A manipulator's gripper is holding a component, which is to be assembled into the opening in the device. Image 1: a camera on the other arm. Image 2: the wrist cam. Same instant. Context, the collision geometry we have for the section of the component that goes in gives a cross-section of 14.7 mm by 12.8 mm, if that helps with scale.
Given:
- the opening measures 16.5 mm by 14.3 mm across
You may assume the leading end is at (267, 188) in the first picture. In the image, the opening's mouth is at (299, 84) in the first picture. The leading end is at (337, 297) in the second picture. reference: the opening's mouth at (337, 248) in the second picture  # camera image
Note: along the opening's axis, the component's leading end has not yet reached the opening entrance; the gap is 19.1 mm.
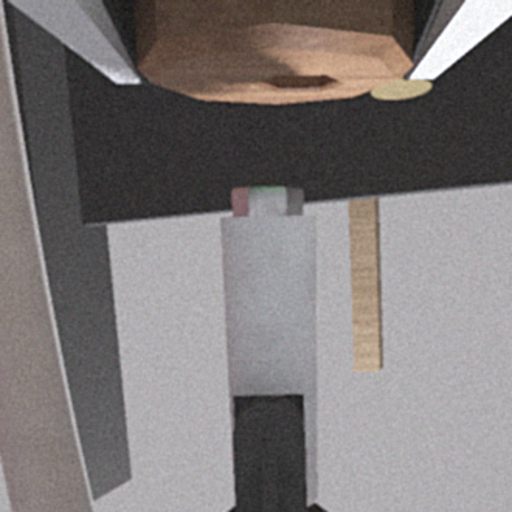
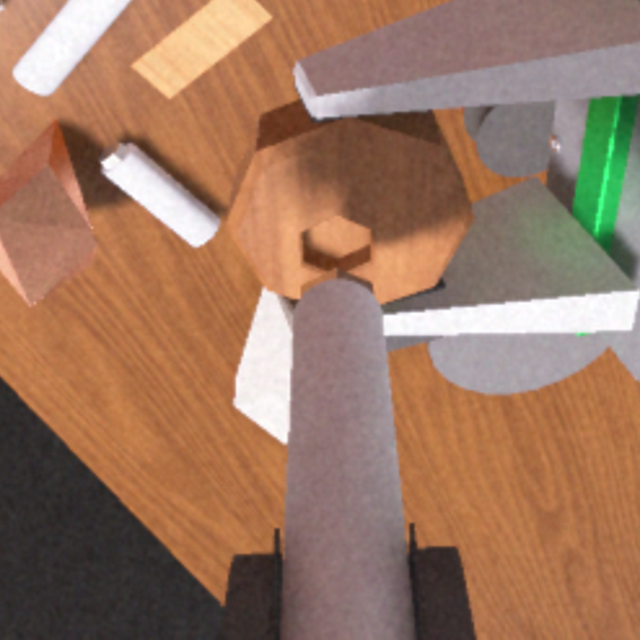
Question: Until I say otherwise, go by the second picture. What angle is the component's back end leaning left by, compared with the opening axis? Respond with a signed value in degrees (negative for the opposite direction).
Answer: 0
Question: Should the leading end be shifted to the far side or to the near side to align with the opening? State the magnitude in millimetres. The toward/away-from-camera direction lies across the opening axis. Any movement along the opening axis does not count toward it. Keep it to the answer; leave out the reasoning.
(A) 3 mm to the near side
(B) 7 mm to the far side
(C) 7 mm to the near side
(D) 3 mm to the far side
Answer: B
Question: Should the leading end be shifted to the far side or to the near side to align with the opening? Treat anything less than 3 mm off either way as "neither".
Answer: Far side
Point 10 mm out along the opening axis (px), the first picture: (300, 139)
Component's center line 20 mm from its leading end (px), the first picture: (270, 285)
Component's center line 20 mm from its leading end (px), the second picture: (340, 400)
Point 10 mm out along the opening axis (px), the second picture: (338, 286)
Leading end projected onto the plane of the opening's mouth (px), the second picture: (335, 223)
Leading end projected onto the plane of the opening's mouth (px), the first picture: (264, 85)
